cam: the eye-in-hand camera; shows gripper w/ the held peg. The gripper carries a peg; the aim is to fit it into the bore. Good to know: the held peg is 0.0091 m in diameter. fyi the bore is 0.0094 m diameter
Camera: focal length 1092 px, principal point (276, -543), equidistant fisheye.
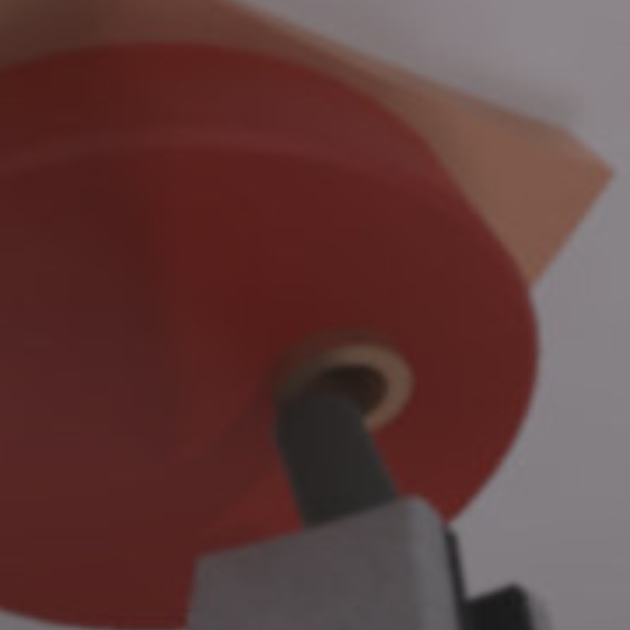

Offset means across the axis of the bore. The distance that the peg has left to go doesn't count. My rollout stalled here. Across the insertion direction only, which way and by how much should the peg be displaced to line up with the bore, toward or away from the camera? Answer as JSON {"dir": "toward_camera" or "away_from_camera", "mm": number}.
{"dir": "toward_camera", "mm": 1.4}
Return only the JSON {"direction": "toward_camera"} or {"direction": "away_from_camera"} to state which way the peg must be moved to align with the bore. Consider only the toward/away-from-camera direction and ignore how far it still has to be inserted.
{"direction": "toward_camera"}
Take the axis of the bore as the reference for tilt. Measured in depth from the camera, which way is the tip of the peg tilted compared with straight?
Away from the camera
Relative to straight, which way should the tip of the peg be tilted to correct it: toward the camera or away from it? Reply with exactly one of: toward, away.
toward
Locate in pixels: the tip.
(317, 426)
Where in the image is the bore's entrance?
(343, 395)
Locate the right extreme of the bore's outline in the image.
(387, 380)
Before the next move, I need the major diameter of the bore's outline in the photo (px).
93 px
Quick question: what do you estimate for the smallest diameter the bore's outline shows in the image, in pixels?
59 px
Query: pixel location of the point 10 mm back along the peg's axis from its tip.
(339, 482)
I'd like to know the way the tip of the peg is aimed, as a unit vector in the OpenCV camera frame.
[-0.17, 0.22, 0.96]
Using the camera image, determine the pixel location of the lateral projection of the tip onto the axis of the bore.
(348, 406)
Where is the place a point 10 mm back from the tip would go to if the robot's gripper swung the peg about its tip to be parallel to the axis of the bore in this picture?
(342, 489)
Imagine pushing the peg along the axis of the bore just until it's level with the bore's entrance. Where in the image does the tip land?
(312, 414)
